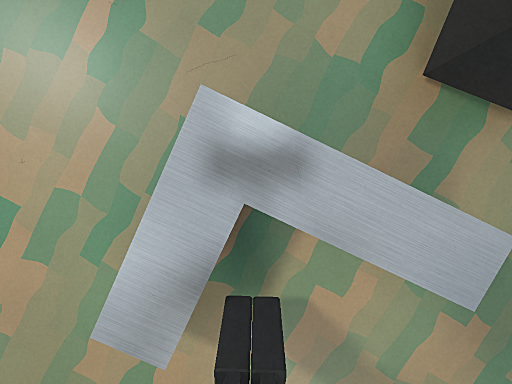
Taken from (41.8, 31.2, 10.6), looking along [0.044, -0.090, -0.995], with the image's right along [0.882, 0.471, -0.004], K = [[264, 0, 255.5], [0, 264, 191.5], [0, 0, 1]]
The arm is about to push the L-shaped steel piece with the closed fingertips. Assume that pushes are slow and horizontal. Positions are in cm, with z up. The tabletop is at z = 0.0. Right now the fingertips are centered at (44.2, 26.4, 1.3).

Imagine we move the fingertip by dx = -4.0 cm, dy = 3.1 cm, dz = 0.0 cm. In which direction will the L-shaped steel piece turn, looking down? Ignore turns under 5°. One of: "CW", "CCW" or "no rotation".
CW

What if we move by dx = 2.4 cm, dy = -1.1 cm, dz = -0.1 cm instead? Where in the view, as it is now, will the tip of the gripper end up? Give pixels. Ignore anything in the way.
(292, 361)

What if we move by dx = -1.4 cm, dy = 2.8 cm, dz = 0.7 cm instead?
(254, 234)

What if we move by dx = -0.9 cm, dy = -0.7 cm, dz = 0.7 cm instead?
(218, 325)
